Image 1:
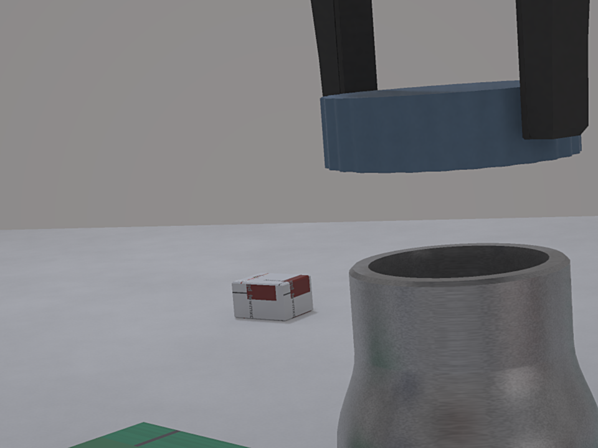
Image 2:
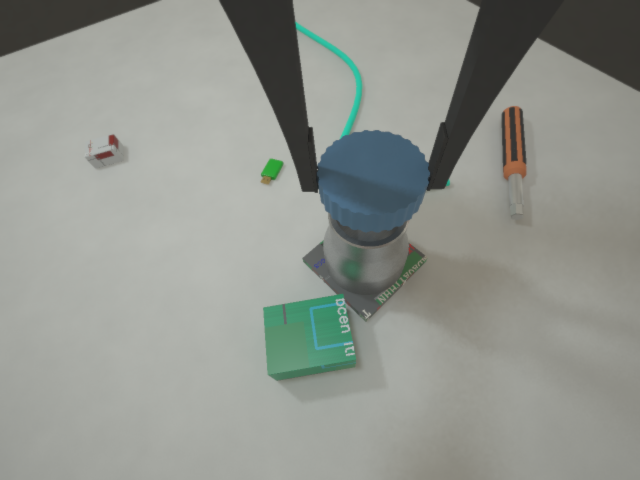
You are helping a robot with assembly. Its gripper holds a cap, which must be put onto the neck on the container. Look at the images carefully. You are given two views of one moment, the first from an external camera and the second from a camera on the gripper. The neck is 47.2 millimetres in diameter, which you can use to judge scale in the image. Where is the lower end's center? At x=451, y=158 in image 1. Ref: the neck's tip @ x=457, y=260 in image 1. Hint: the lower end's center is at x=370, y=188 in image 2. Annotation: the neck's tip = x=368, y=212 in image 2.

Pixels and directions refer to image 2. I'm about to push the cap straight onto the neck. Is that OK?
Yes. It's lined up and straight, so slide it straight on.
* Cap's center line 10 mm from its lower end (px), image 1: x=448, y=111
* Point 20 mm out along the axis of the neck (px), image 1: x=452, y=168
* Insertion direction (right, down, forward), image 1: [0.07, 0.99, 0.13]
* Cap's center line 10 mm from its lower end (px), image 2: x=371, y=175
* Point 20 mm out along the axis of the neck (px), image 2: x=370, y=190
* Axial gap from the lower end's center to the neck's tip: 22.2 mm
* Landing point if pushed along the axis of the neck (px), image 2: x=368, y=212
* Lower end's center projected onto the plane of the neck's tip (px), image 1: x=457, y=260
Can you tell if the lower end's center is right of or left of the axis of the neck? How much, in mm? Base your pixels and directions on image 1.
Left, 0.1 mm
